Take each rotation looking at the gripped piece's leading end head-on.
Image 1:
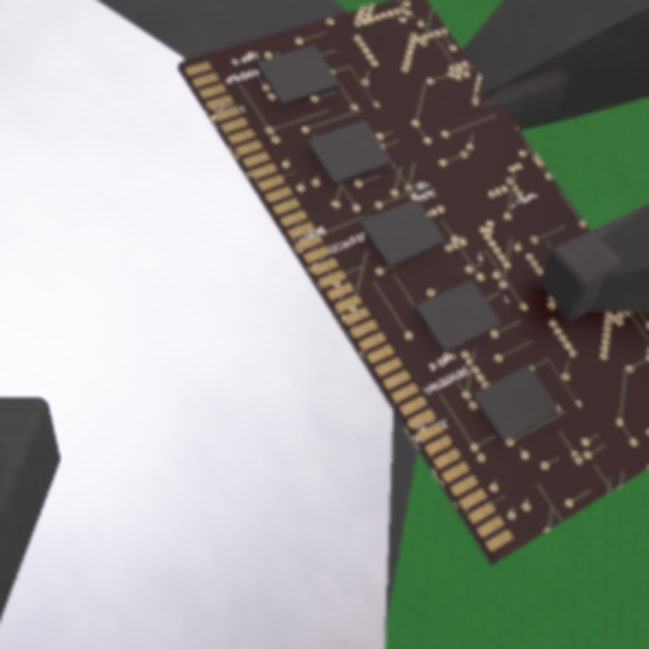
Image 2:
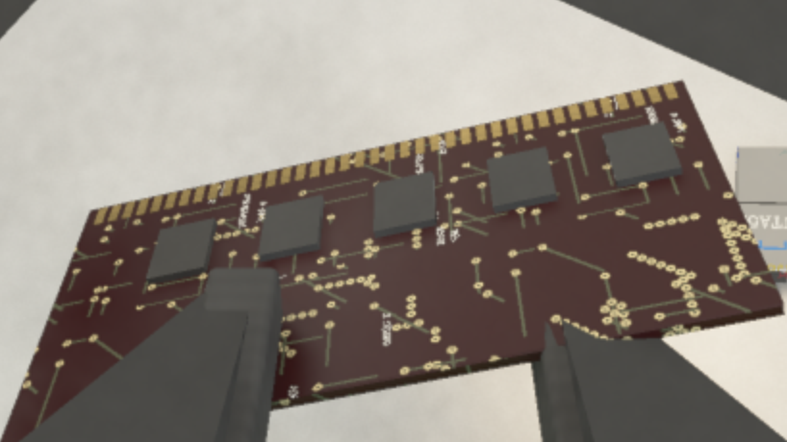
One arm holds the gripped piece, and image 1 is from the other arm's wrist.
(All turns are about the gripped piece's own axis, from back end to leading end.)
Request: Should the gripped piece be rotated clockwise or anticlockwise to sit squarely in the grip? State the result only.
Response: Anticlockwise
